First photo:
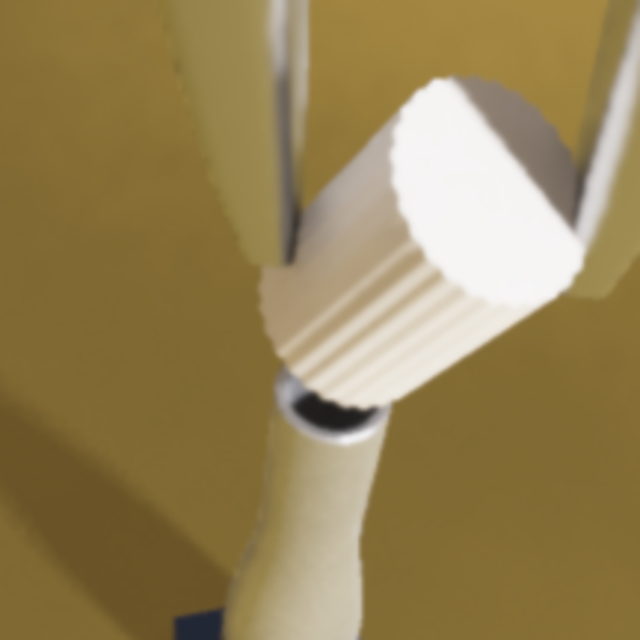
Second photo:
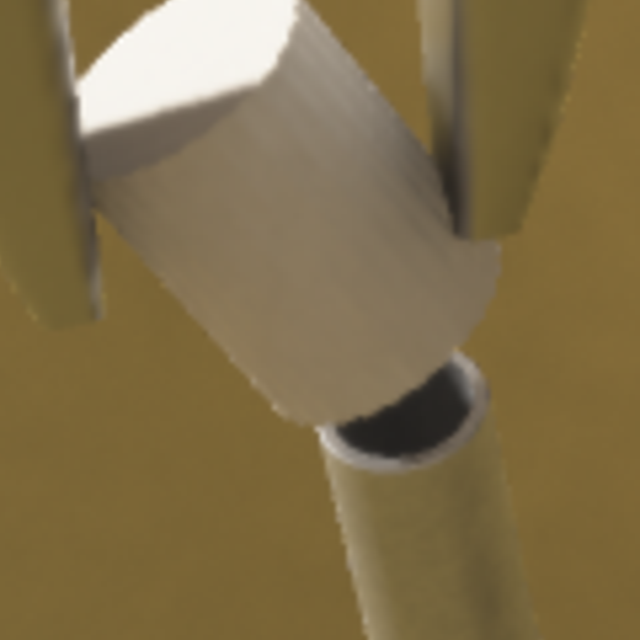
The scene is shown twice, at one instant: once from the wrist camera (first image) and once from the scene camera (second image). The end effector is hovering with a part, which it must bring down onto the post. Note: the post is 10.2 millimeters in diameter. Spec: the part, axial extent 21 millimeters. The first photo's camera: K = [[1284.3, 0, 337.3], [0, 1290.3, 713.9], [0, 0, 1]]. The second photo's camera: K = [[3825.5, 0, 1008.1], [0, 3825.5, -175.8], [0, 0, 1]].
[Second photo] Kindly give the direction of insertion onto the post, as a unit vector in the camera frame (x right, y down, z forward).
[0.05, 0.77, 0.63]
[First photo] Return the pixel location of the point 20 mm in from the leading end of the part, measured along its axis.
[489, 194]
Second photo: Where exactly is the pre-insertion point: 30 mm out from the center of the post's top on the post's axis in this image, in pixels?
[320, 25]
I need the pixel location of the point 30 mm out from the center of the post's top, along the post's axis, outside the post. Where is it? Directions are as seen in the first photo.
[385, 104]
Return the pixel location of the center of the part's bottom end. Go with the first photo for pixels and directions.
[347, 311]
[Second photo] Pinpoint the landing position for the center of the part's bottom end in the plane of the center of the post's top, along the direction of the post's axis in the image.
[406, 419]
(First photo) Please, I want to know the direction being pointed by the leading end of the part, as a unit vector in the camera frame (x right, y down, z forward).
[-0.47, 0.11, 0.88]
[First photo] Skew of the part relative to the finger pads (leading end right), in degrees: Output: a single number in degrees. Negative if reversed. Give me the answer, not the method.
-28
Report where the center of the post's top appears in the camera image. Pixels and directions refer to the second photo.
[402, 403]
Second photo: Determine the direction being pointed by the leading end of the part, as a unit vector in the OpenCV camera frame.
[0.47, 0.72, 0.52]
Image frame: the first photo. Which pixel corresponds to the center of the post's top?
[333, 390]
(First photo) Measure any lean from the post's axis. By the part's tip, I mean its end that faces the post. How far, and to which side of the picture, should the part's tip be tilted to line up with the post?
23° to the right
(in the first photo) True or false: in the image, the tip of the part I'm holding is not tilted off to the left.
False
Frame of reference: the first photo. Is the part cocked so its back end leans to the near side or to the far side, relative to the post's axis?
Near side
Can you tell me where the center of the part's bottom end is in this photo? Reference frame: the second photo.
[385, 319]
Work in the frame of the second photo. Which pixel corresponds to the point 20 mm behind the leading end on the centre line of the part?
[181, 80]
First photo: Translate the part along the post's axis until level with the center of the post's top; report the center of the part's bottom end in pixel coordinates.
[335, 377]
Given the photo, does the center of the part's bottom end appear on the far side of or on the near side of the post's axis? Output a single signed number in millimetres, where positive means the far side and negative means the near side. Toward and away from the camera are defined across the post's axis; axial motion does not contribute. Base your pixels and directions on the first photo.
1.3
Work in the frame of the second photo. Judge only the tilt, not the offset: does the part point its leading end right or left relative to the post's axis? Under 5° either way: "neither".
Right
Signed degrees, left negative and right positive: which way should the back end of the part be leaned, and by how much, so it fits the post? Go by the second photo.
+23°
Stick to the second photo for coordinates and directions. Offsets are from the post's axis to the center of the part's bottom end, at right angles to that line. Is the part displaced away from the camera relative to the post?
No
